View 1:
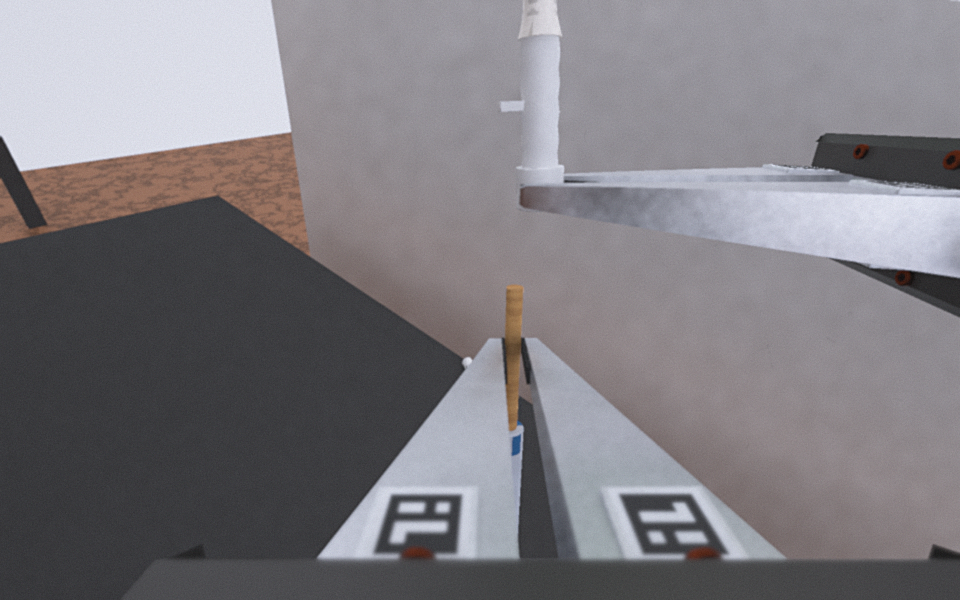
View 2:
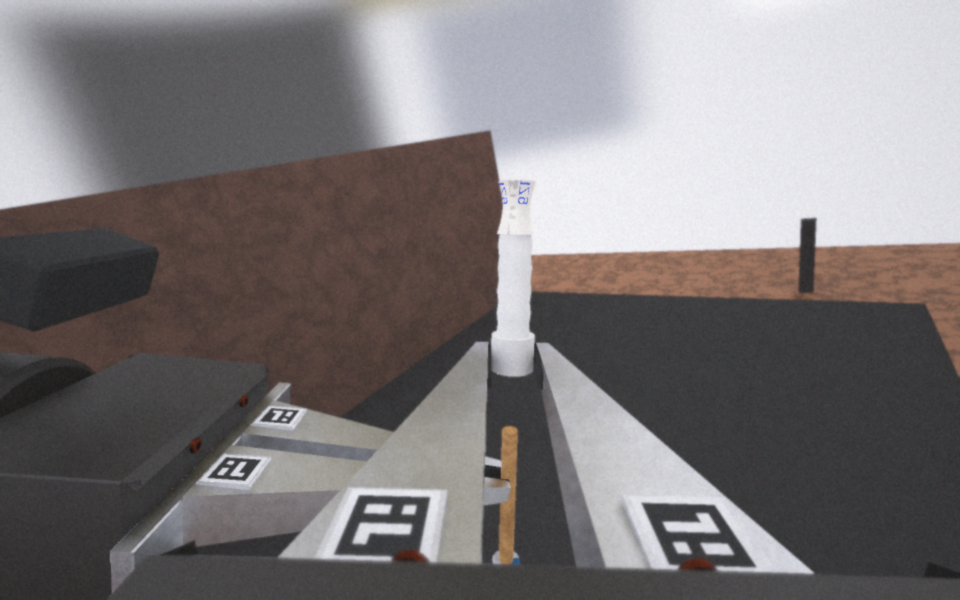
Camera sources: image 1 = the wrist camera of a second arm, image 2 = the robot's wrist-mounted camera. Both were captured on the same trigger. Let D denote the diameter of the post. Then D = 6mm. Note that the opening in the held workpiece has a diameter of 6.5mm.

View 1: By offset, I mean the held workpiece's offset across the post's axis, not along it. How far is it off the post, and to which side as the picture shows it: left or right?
7 mm to the right
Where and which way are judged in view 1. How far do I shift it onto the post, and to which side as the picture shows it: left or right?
7 mm to the left
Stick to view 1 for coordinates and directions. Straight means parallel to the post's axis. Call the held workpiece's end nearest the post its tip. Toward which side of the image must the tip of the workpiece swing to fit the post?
Left
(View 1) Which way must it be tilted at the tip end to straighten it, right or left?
left
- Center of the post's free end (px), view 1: (514, 287)
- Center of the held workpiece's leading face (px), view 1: (539, 207)
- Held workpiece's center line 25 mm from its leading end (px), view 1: (539, 125)
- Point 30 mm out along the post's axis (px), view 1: (518, 201)
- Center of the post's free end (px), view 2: (509, 430)
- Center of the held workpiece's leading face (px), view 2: (512, 369)
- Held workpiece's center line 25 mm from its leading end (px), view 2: (514, 301)
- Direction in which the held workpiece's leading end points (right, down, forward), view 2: [-0.01, 0.98, 0.17]
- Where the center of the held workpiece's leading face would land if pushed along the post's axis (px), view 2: (510, 440)
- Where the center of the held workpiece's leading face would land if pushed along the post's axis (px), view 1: (534, 288)
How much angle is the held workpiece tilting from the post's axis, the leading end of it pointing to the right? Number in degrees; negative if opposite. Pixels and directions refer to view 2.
0
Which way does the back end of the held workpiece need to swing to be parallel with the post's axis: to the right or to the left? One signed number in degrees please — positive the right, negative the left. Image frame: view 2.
0
